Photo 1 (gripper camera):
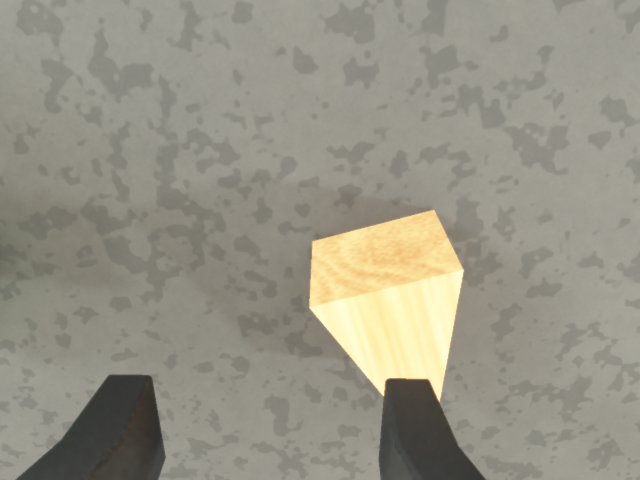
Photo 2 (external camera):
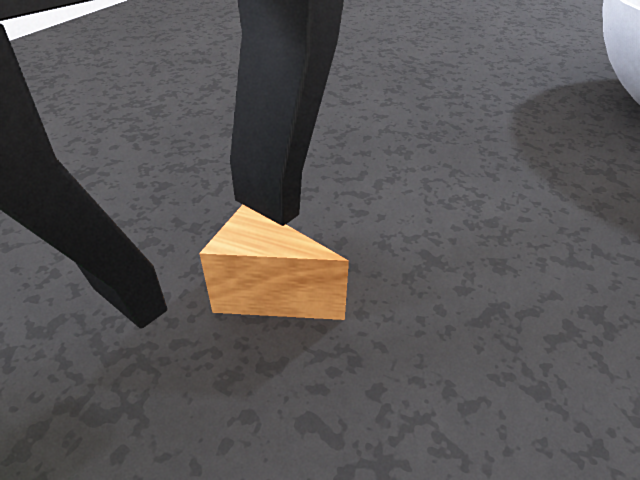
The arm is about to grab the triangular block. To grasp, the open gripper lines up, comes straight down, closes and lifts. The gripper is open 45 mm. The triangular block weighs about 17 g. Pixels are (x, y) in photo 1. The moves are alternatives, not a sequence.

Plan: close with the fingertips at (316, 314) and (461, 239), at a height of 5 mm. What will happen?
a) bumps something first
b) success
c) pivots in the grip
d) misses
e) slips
b

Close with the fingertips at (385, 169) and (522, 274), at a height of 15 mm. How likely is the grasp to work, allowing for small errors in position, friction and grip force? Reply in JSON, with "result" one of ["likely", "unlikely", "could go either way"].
{"result": "could go either way"}

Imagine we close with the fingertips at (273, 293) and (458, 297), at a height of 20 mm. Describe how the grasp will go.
It's held firmly, and lifts cleanly.
